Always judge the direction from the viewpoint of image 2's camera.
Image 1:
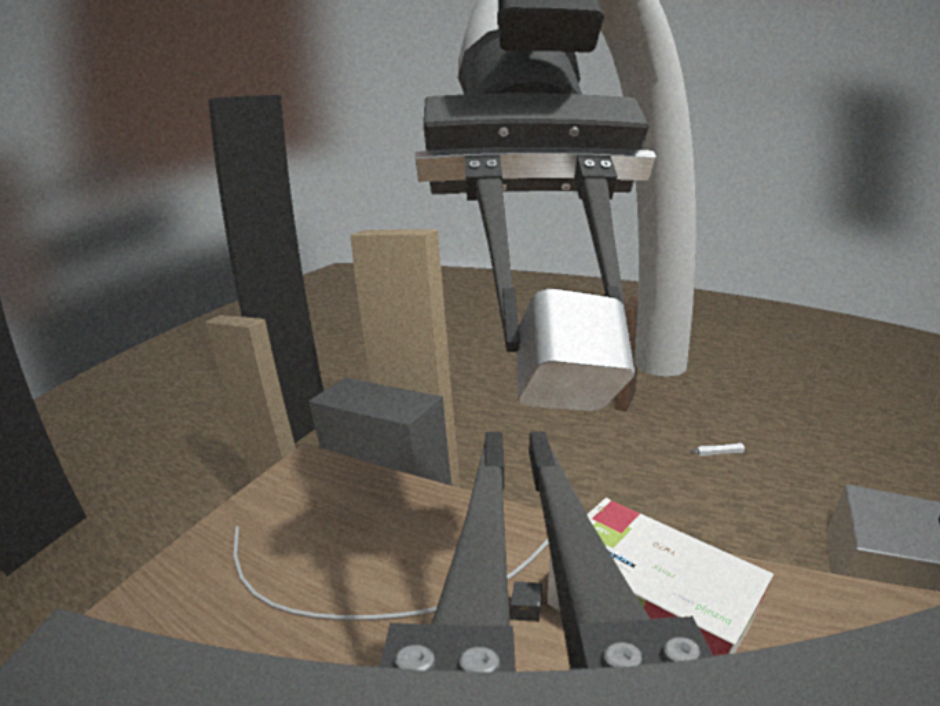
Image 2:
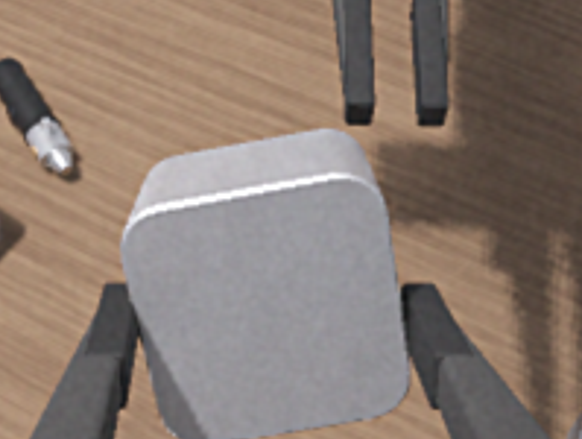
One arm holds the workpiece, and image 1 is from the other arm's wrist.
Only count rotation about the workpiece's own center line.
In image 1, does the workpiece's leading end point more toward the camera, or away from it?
Toward
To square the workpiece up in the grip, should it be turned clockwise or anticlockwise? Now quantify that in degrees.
Clockwise, 12°
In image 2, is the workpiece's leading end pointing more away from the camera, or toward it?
Away
